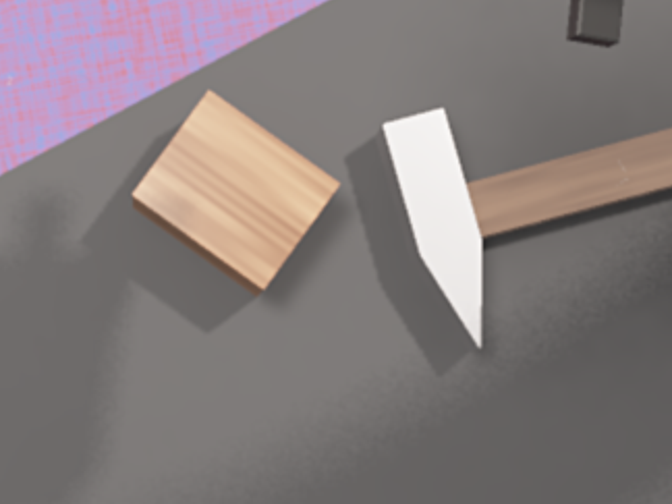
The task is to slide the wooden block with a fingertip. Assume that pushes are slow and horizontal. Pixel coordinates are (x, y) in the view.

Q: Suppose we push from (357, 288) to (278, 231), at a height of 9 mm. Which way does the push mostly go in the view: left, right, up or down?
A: left

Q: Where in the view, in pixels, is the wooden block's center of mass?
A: (233, 195)

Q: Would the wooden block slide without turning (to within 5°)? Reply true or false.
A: true
